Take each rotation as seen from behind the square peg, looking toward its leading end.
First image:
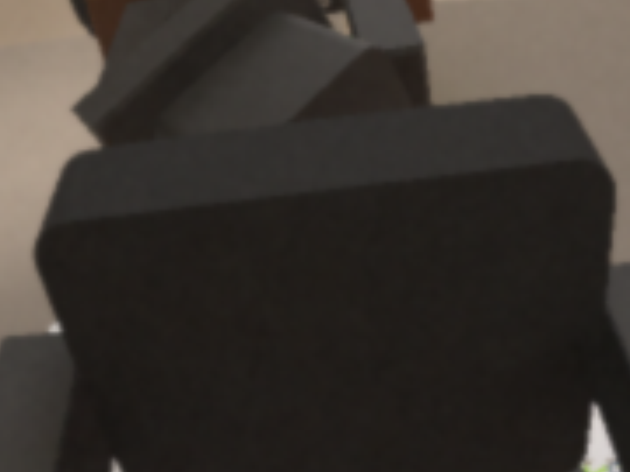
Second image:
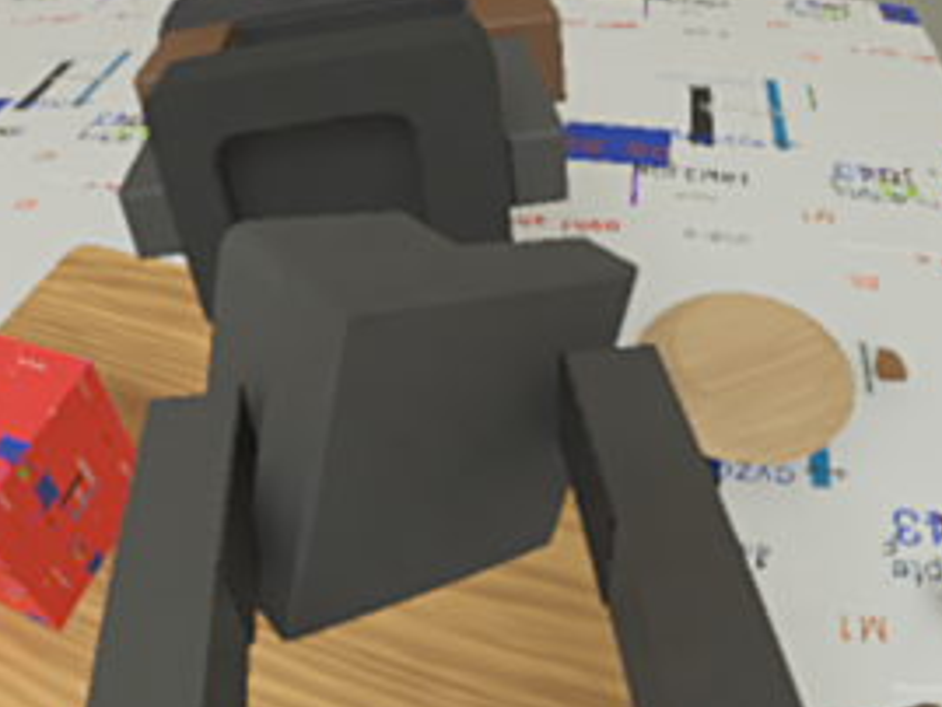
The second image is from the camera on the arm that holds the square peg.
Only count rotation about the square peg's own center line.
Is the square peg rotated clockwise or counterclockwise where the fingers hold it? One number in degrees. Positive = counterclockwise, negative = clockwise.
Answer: -20
